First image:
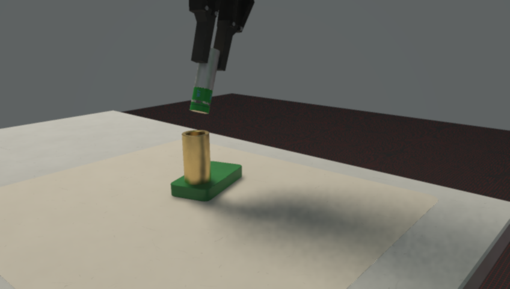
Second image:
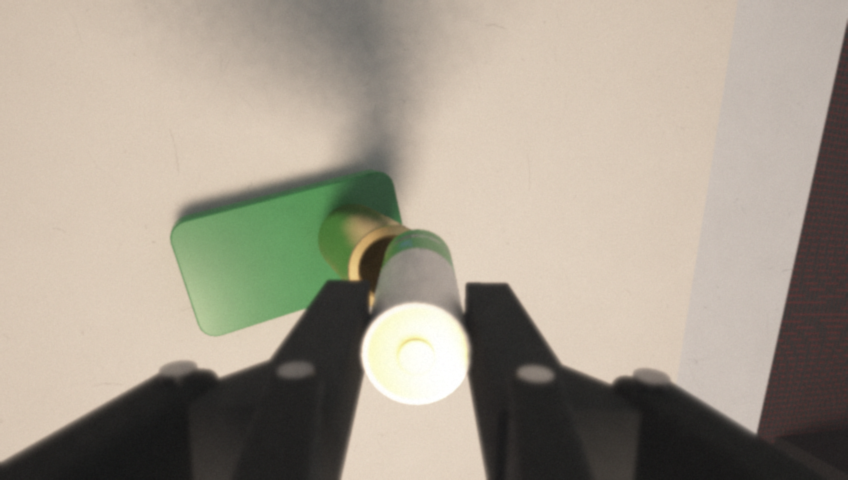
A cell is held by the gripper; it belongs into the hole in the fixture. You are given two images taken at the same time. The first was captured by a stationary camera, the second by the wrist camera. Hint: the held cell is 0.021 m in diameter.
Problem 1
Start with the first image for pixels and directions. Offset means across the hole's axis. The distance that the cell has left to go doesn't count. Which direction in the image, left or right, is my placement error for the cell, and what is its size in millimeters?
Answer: Right, 5.2 mm

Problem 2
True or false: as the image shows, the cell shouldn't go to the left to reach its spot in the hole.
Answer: False

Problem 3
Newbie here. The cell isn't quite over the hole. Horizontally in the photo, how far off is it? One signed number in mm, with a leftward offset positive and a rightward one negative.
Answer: -5.2 mm

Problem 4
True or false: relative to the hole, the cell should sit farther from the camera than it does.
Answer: True

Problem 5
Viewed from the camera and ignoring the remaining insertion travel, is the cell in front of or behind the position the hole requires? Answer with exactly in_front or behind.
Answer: in_front

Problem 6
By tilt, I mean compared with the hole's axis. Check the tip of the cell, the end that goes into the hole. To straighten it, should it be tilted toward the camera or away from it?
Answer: Away from it

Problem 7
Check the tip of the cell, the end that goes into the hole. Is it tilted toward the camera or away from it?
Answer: Toward the camera

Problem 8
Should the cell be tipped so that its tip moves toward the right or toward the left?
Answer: Its tip should move toward the right.
